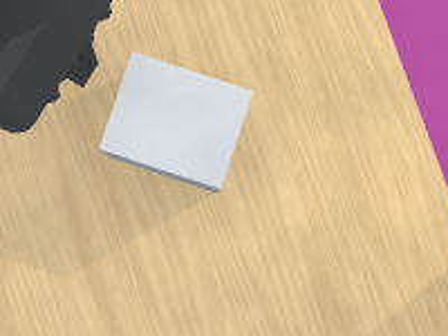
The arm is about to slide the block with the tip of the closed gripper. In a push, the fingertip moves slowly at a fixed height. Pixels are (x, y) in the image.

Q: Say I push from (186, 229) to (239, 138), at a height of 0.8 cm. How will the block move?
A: It slides, and turns counterclockwise by about 50° (seen from above).
